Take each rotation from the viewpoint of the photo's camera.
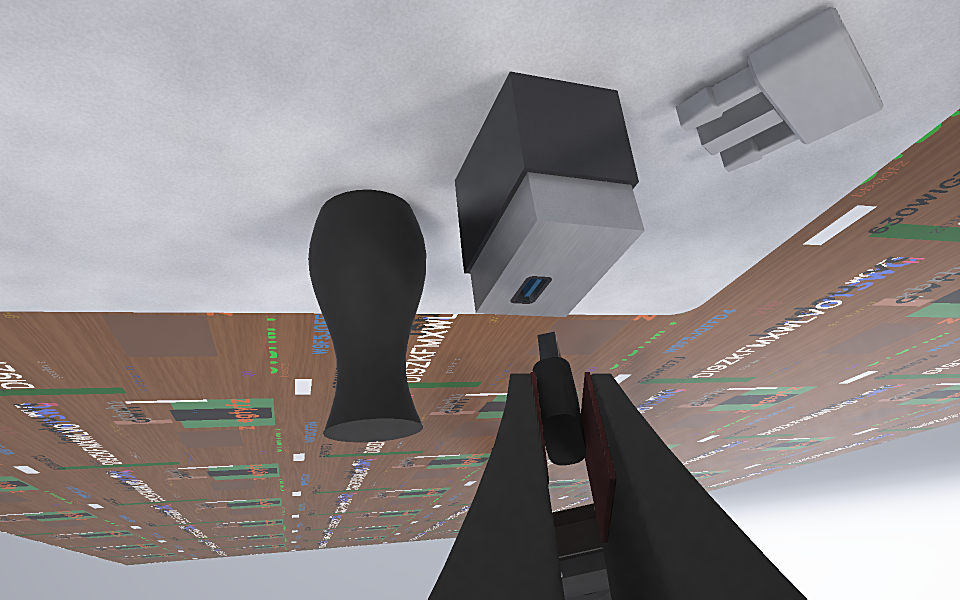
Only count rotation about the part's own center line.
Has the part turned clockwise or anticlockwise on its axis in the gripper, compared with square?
Anticlockwise

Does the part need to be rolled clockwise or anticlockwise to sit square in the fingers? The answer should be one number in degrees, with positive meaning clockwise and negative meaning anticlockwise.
+15
